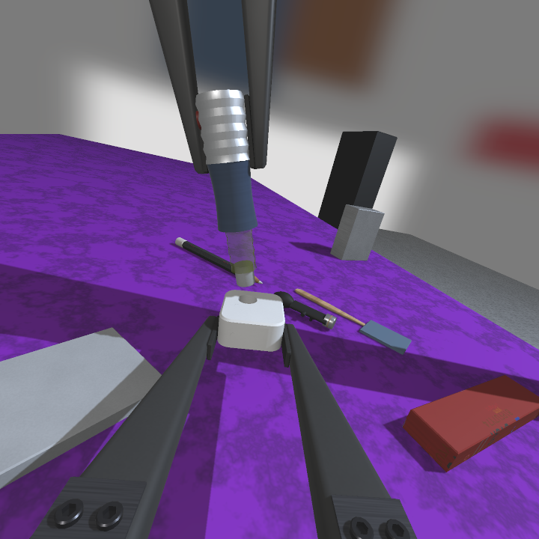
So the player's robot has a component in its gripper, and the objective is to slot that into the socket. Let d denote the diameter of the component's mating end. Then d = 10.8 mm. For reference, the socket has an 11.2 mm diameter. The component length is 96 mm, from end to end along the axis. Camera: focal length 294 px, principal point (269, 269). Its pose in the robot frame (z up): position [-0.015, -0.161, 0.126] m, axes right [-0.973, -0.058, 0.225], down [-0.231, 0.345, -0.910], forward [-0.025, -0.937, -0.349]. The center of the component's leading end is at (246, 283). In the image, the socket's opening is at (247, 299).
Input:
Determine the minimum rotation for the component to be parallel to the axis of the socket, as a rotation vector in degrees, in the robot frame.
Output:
[3, -13, 0]
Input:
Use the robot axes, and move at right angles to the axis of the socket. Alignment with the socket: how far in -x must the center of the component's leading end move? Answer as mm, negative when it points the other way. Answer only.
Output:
2.3
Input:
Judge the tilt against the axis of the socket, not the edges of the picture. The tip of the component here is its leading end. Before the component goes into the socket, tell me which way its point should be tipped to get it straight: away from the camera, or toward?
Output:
Toward
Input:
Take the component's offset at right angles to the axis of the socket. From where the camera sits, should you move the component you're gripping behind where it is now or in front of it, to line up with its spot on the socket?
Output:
In front
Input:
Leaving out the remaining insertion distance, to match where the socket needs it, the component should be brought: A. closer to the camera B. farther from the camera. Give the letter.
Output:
A
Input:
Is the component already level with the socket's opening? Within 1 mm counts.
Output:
No
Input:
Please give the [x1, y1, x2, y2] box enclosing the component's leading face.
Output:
[237, 279, 254, 287]
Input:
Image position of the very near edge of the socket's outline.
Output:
(247, 303)
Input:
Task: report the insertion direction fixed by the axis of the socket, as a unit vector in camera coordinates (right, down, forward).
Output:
[-0.13, 0.93, 0.34]
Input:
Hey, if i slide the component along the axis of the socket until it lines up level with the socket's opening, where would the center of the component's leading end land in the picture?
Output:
(244, 294)
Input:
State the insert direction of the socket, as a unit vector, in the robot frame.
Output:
[-0.10, 0.01, -1.00]
